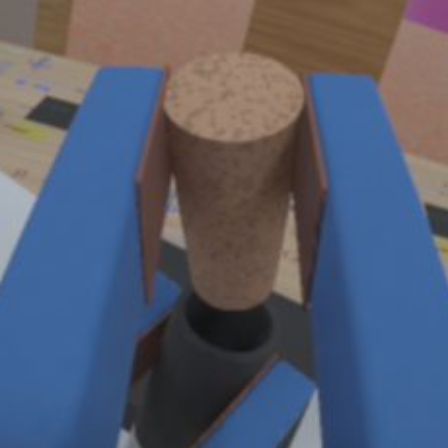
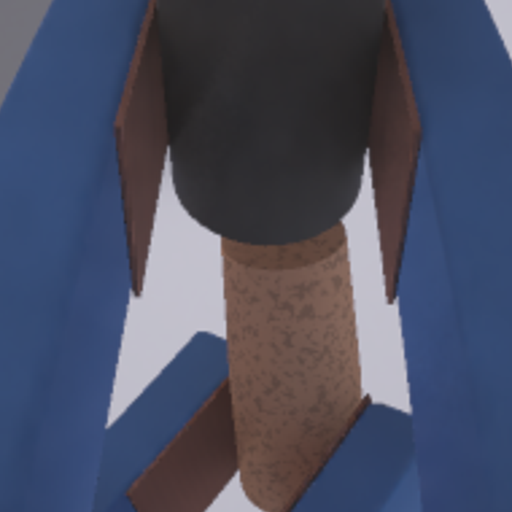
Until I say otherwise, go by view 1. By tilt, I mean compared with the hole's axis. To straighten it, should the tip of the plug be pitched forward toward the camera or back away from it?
The tip should be pitched forward toward the camera.
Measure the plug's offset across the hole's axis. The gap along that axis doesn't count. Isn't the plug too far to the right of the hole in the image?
No
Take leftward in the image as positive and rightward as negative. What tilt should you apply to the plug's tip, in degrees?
12°
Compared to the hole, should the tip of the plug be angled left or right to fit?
Left.
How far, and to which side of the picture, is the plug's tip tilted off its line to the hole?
12° to the right
